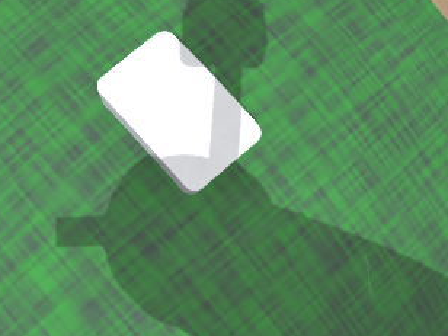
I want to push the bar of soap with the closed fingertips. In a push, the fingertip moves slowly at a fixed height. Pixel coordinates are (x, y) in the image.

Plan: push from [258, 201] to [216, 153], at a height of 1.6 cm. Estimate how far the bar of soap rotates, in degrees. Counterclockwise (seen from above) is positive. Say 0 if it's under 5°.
0
